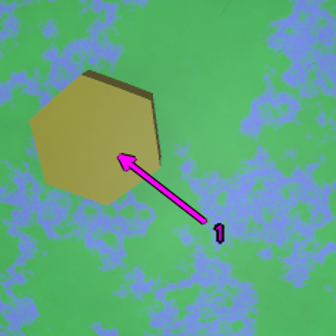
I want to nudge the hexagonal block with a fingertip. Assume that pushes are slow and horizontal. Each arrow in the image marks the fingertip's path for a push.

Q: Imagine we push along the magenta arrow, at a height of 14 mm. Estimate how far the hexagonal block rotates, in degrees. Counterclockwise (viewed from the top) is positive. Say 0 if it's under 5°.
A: 0

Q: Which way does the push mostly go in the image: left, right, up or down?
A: left

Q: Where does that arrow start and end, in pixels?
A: From (203, 221) to (121, 157)
